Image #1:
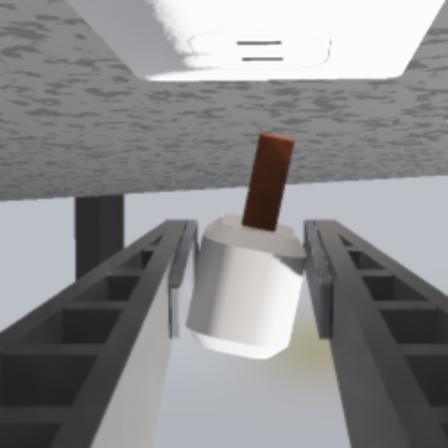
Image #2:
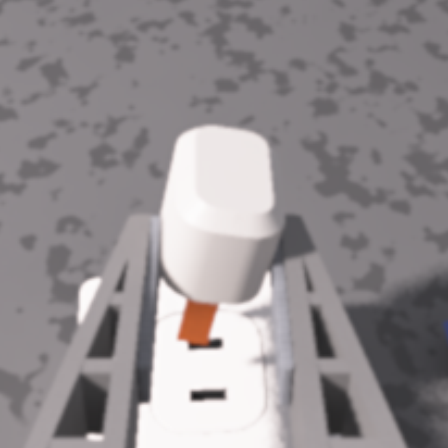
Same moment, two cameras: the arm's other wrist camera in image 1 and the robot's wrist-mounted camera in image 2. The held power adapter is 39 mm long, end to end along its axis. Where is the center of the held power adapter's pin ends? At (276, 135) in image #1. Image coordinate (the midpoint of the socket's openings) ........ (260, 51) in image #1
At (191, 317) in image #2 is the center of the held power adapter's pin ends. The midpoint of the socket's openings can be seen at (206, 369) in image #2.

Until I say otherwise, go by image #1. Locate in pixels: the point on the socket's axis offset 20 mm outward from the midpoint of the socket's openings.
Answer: (261, 163)
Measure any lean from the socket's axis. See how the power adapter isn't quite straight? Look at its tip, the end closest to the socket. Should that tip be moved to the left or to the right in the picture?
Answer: Left
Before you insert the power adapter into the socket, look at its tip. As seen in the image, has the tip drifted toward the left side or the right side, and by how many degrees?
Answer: The right side, 12 degrees
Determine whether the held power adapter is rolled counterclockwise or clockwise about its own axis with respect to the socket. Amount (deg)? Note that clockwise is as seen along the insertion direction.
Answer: clockwise, 3°
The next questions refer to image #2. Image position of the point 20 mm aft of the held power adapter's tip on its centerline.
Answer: (211, 245)
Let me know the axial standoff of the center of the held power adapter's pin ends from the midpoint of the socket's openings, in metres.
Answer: 0.0146 m
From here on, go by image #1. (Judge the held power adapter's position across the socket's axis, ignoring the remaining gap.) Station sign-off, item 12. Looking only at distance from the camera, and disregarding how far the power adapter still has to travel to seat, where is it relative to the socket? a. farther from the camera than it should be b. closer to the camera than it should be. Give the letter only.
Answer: a
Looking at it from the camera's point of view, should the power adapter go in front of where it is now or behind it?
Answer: front
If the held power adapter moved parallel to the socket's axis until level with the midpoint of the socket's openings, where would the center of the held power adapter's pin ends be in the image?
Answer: (276, 55)
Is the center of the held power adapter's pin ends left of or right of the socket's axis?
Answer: right
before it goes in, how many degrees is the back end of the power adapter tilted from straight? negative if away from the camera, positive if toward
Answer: -8°
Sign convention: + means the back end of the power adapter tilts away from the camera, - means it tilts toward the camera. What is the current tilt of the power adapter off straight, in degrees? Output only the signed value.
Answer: +8
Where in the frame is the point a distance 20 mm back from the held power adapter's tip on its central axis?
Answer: (254, 241)
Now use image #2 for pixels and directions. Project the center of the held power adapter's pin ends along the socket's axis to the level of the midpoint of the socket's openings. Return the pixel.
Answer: (193, 356)
